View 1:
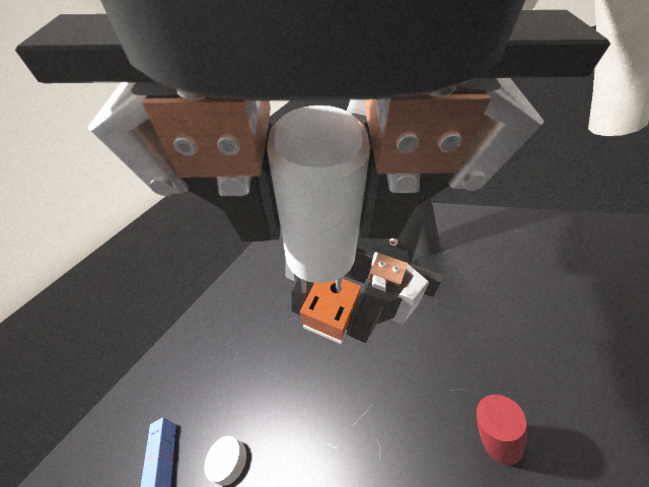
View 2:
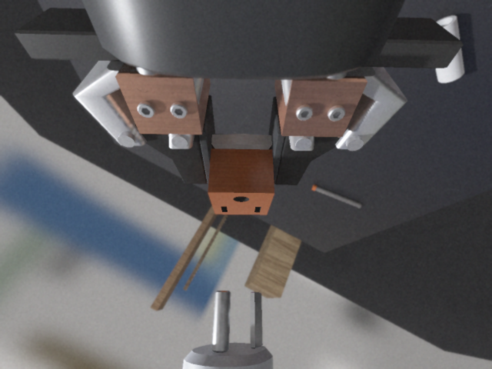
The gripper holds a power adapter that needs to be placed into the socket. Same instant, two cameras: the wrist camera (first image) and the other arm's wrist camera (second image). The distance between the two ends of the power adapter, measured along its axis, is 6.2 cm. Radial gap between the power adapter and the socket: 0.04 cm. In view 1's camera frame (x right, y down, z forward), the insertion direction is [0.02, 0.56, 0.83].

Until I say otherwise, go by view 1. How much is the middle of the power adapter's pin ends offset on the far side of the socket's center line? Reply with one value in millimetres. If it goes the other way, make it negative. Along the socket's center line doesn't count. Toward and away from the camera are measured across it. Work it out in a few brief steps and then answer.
View 1: leading end at (321,273), socket at (331,298)
View 2: leading end at (232,291), socket at (241,205)
Let g be the gap along the axis, d the offset away from view 1's camera, and s the offset to the right in view 1
s ≈ -3.9 mm
In view 1 it looks 9.4 mm out along the axis: 0.4 g + 0.92 d + 0.03 s = 9.4
In view 2 it looks 28.1 mm out along the axis: 0.94 g - 0.3 d - 0.14 s = 28.1
Solving: g = 28.6 mm, d = -2.1 mm
Answer: -2.1
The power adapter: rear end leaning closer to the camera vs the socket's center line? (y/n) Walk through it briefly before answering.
If it were straight, the power adapter would be seen about 28° from end-on
It's seen about 31° from end-on
Its rear end leans 31 - 28 = 3° farther from the camera, so its leading end points closer to the camera
Answer: no
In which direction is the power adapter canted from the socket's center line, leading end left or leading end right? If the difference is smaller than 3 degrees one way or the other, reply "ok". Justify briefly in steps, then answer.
Leading end at (321,273)
50 mm back along its center line: (319,172)
If it were straight, that would be at (315,179)
The difference has a component of 3.9 px right
At about 3.93 px/mm, that's 3.9 / 3.93 = 1.0 mm
Its rear end leans asin(1.0 / 50) = 1° that way, so its leading end points left
Answer: ok
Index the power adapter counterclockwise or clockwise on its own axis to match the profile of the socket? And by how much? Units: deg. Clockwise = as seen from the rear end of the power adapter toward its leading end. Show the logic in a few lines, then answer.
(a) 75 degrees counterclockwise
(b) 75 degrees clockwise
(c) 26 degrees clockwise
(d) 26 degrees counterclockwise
Across its leading end, its midline runs from (302,274) to (339,273)
Matched to the socket, that would run from (304,267) to (337,280)
So it's rolled about 26° counterclockwise
Answer: c
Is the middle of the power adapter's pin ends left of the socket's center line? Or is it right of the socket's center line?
left
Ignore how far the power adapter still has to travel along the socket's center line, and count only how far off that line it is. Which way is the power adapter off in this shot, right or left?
It's off to the left.
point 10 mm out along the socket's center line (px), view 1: (330,289)
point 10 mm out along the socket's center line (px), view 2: (240,232)
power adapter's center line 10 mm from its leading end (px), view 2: (230,327)
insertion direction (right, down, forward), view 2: [0.00, -0.91, 0.41]
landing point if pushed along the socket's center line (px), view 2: (234,208)
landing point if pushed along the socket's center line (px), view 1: (322,303)
